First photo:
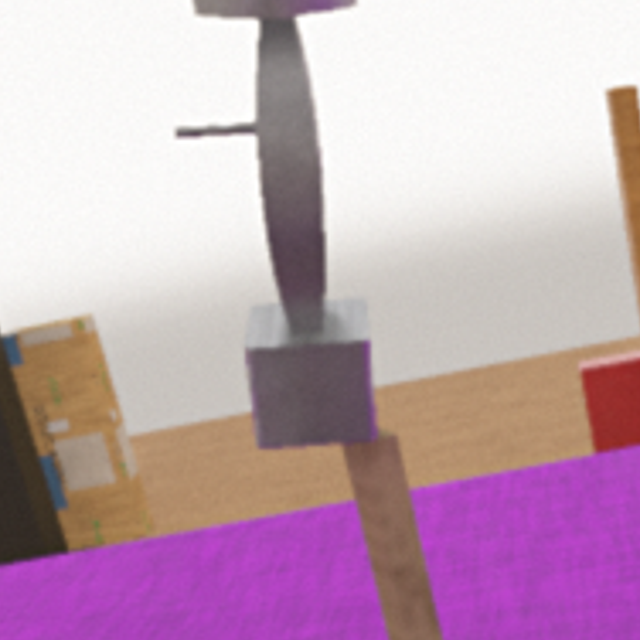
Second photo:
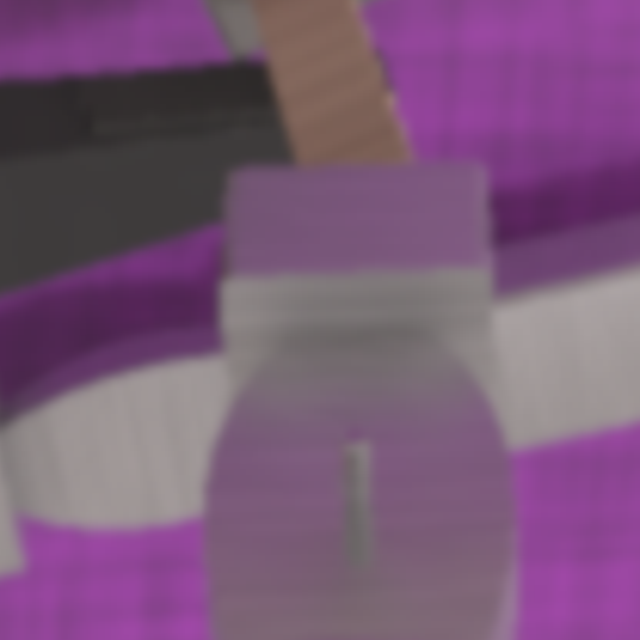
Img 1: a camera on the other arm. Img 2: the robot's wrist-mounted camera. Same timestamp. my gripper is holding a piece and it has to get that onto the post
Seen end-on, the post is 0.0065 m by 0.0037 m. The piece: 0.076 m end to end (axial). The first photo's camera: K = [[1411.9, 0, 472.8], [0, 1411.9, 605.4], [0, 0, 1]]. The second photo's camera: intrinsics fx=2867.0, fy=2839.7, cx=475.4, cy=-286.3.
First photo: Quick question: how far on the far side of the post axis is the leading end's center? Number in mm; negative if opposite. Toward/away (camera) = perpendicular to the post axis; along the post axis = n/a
-2
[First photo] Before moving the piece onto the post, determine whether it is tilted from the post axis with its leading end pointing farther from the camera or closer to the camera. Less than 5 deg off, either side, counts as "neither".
Farther
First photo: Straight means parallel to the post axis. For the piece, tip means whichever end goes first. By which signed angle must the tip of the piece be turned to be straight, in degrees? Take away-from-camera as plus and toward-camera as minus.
-9°
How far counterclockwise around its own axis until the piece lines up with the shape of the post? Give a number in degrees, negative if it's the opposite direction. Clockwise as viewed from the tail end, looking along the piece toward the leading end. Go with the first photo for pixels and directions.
20
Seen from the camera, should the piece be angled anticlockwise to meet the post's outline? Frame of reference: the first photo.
Yes
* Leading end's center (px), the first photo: (317,420)
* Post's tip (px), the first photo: (367,434)
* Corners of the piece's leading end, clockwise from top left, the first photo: (261,400), (373,392), (378,442), (255,451)
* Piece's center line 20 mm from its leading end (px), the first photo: (296,209)
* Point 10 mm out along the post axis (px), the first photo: (344,334)
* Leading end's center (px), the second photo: (359,244)
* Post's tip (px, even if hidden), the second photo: (396,280)
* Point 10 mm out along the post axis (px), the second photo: (426,372)
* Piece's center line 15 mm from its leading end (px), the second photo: (360,426)
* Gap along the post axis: 3 mm
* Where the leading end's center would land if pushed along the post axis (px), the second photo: (351,219)
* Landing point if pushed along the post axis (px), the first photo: (324,449)
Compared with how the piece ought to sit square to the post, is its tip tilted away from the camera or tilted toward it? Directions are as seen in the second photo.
Toward it
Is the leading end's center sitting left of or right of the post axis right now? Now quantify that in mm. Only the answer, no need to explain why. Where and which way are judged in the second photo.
1 mm left
